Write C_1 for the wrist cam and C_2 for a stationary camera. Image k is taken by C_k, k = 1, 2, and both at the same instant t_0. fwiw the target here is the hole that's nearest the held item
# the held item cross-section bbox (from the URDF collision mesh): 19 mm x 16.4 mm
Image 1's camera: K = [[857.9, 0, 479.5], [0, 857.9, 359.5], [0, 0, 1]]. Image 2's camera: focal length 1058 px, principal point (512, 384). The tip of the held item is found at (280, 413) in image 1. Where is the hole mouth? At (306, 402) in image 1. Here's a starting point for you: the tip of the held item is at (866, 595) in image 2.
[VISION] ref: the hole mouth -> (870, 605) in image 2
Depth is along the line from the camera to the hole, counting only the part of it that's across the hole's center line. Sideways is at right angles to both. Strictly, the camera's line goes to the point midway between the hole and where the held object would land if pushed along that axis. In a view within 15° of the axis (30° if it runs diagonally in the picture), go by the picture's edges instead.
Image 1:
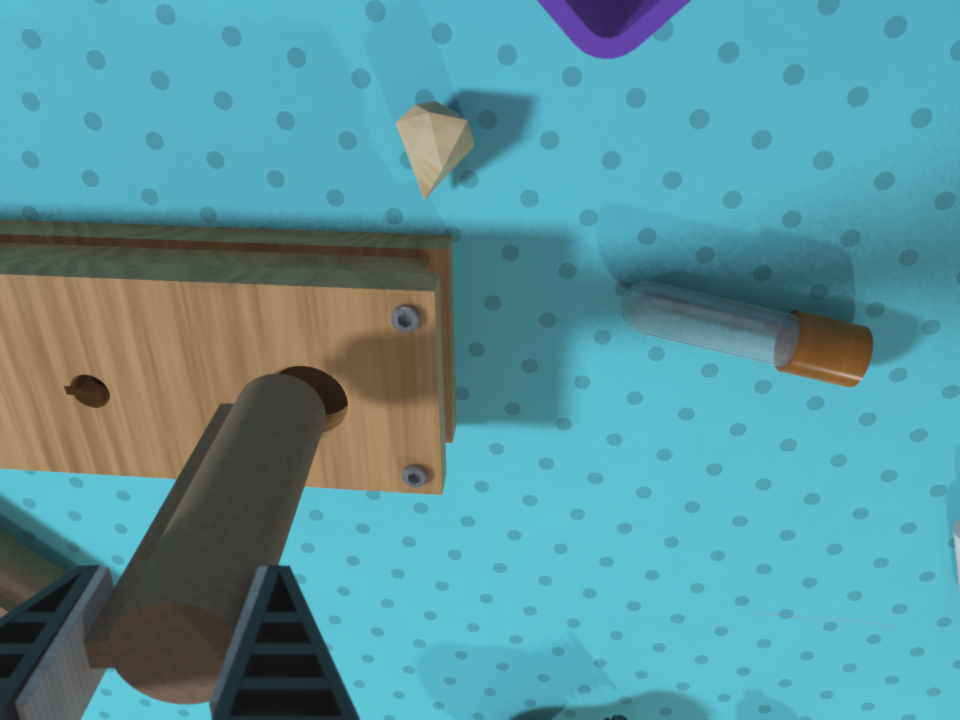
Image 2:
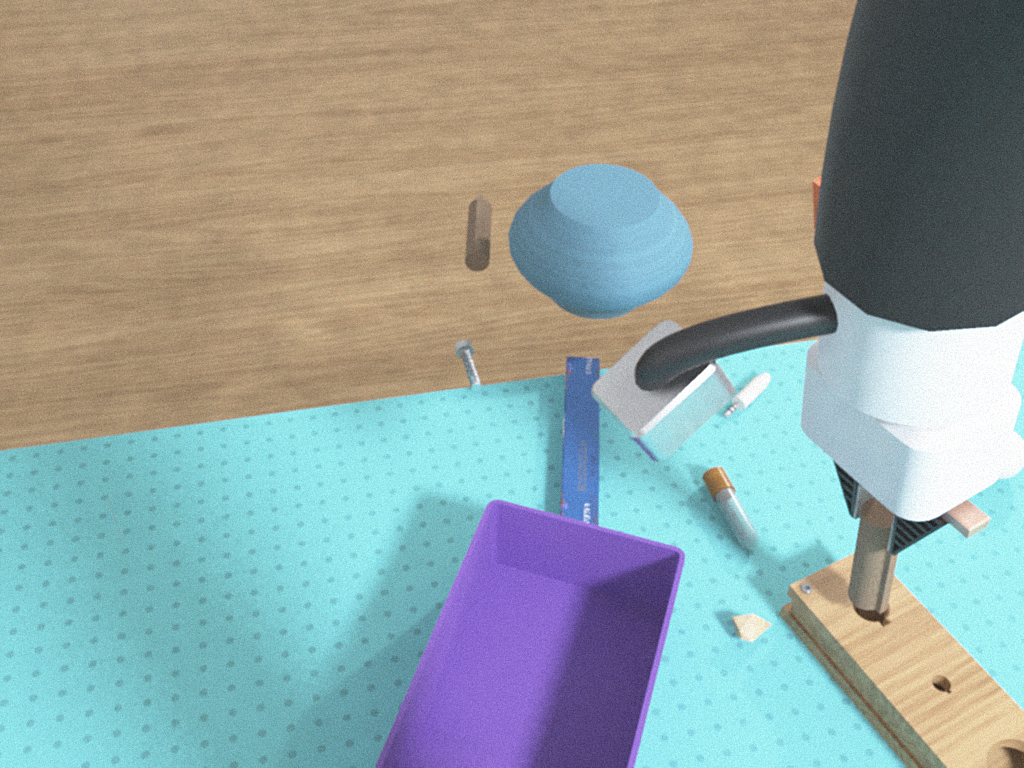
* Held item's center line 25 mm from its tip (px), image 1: (247, 490)
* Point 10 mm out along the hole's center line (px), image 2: (876, 593)
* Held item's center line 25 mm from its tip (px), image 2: (872, 562)
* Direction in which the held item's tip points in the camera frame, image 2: [0.12, 0.72, 0.69]
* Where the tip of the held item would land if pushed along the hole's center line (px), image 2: (858, 612)
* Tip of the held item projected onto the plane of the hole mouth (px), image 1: (302, 371)
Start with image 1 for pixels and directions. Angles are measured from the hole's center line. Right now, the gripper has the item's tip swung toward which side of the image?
Left
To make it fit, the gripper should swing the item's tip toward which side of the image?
Right
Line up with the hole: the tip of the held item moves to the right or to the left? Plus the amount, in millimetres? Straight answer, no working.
3.5 mm right
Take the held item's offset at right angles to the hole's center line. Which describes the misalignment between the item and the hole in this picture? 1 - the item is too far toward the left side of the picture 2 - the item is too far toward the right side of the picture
1
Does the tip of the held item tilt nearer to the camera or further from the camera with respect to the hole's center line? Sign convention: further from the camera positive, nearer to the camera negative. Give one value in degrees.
8
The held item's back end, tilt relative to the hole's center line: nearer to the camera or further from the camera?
Nearer
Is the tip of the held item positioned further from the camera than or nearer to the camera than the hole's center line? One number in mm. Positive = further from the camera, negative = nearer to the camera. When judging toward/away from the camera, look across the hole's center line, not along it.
-6.7
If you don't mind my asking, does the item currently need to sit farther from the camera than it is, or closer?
farther
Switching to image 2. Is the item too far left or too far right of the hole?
left
